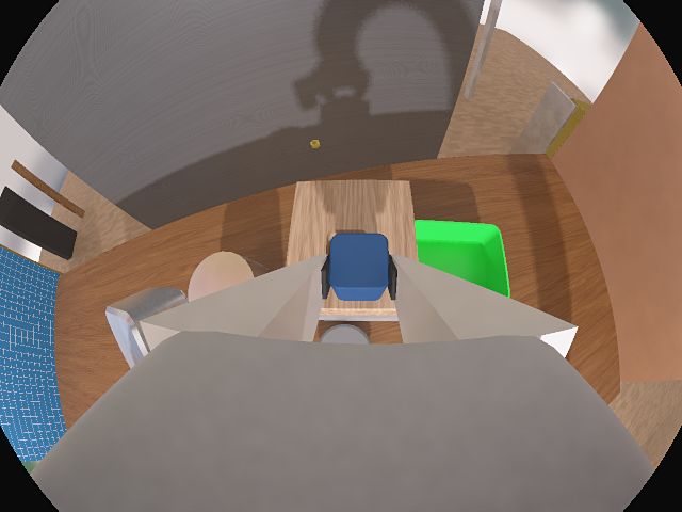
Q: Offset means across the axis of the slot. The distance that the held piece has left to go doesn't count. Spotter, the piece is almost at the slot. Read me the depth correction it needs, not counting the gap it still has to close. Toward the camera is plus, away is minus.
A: -27 mm
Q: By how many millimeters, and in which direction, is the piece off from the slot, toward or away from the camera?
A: 27 mm toward the camera
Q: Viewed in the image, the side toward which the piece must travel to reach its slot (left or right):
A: Left
